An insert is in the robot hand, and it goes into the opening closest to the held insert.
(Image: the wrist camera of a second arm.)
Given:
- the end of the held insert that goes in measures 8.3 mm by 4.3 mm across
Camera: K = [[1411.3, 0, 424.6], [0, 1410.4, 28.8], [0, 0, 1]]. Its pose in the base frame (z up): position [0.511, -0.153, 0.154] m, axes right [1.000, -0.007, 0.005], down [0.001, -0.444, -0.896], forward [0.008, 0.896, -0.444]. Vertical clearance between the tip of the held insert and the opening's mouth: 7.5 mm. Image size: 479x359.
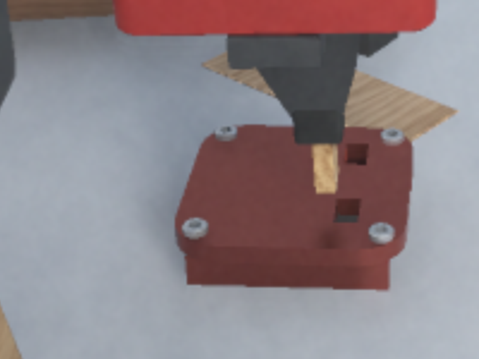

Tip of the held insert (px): [327, 182]
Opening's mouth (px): [347, 210]
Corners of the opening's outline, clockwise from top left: [337, 198], [361, 199], [357, 222], [333, 222]
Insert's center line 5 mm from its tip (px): [326, 164]
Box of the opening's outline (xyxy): [333, 198, 361, 222]
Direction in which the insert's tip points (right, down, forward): [0.03, 0.87, 0.49]
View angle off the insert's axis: 55°
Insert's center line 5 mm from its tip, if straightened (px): [326, 163]
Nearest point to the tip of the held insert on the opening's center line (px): [346, 182]
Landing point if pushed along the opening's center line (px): [328, 210]
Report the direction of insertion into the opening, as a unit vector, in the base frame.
[0.00, 0.00, -1.00]
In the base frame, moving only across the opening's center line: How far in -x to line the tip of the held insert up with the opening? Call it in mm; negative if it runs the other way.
-4
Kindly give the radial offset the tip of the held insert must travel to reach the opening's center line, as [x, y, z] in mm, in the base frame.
[4.3, 0.1, 0.0]
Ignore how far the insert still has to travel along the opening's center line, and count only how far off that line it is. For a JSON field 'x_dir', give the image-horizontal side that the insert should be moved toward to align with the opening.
right
